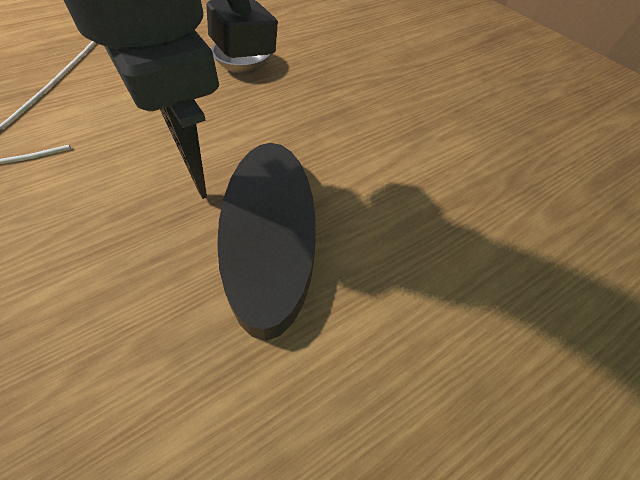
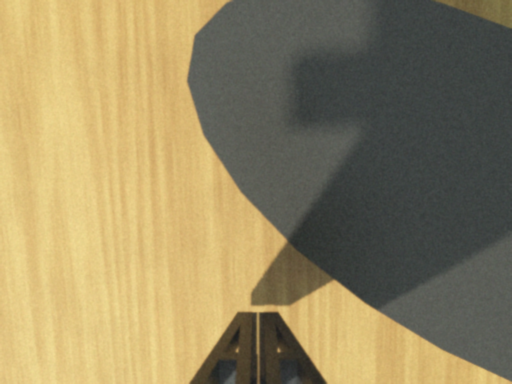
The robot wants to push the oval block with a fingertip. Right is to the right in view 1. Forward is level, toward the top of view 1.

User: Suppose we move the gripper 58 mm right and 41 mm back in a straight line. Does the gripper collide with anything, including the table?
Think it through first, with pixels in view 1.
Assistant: Path of the gripper's tip: (202, 193) to (257, 228)
Height above the table: 6 mm to 6 mm
After 24 mm, a finger hits the oval block at (223, 198).
Answer: Yes
